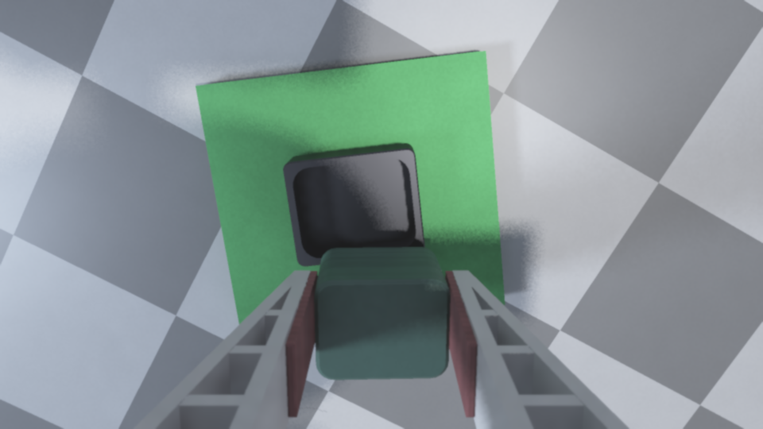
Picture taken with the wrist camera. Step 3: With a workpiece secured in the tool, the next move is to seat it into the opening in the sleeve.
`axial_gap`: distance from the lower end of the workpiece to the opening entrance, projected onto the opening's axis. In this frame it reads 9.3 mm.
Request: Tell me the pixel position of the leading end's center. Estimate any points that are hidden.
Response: (379, 290)
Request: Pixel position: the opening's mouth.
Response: (355, 209)
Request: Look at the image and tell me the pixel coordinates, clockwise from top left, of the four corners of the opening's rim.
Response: (290, 169), (408, 155), (417, 247), (304, 260)
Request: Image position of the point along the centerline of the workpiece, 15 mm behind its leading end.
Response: (381, 313)
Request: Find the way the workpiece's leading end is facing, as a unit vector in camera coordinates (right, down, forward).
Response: [-0.04, -0.23, 0.97]
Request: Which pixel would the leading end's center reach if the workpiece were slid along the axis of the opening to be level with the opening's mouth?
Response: (379, 278)
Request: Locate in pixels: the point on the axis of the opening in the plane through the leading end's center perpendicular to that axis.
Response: (353, 217)
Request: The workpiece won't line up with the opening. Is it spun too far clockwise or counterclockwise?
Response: It's spun 7° too far clockwise.
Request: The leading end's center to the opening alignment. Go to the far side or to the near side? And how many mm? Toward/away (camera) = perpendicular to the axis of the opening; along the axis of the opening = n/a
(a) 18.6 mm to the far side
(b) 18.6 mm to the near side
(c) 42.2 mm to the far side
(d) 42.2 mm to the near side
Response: b
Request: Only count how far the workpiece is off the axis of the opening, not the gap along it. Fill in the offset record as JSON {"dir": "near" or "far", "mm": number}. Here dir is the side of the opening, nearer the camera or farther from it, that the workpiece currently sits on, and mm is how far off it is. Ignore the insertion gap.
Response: {"dir": "far", "mm": 18.6}
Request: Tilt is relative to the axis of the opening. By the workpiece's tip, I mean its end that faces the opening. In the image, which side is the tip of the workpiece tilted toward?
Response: Left
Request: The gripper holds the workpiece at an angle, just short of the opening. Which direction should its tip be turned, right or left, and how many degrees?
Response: Right, 2 degrees
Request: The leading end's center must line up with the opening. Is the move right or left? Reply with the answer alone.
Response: Left
